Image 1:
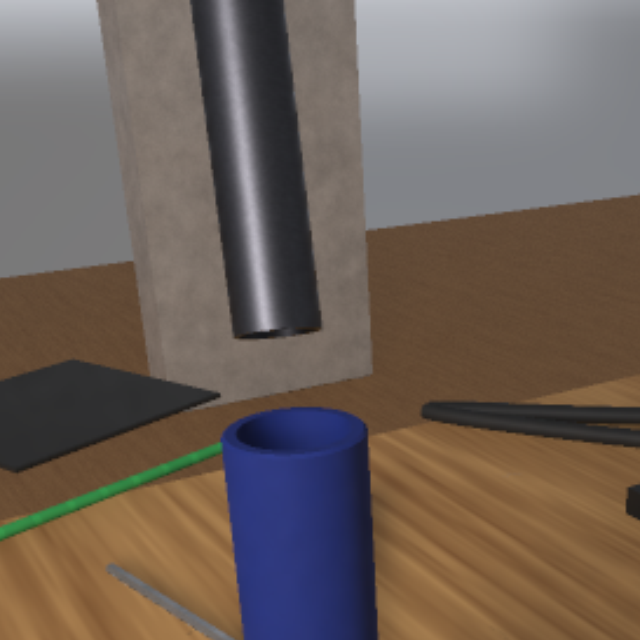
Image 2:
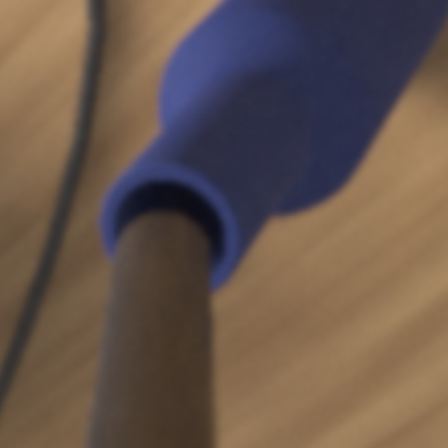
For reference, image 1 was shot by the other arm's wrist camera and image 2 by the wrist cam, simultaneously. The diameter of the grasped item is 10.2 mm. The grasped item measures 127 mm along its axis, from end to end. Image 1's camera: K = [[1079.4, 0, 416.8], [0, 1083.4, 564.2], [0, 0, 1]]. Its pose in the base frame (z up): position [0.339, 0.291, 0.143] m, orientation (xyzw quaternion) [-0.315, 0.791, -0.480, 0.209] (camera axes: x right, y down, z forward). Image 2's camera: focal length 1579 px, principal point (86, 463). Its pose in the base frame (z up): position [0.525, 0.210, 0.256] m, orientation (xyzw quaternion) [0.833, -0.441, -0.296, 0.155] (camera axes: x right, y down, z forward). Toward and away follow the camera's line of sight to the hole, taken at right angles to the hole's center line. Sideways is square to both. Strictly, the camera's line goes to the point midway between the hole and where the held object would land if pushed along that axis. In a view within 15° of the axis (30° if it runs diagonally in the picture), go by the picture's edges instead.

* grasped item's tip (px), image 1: (278, 333)
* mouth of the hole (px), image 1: (294, 429)
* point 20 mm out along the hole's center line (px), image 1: (279, 253)
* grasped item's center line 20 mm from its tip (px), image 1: (255, 152)
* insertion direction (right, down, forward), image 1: [0.03, 0.89, 0.45]
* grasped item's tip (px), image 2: (162, 259)
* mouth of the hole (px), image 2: (169, 234)
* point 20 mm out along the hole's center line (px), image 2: (108, 313)
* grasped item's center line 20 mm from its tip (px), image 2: (159, 319)
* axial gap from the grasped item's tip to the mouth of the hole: 10.4 mm
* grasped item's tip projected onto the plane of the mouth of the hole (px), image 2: (192, 220)
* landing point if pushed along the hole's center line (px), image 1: (285, 420)

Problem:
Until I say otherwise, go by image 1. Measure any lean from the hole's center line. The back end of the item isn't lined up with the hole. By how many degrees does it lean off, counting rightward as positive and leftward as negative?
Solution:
-2°

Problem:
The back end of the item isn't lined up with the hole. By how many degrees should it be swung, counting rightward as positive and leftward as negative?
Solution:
+2°

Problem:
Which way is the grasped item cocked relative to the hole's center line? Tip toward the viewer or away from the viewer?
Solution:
toward

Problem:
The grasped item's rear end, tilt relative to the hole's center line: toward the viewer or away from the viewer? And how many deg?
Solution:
20° away

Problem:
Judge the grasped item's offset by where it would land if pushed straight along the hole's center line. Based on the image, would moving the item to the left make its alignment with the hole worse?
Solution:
Yes

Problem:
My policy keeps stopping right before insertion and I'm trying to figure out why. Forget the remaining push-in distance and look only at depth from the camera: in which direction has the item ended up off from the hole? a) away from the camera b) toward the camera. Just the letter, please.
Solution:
a

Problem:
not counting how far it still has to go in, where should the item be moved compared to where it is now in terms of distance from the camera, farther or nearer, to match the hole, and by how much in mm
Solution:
nearer, 3.3 mm

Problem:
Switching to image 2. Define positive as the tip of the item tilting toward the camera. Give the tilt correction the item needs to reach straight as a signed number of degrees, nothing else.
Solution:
18

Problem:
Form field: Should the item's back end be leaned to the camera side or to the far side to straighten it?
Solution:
The back end should be leaned 18° to the far side.

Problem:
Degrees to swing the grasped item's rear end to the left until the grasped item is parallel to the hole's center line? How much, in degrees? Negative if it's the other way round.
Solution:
9

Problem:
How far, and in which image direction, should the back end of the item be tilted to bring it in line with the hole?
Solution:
9° to the left
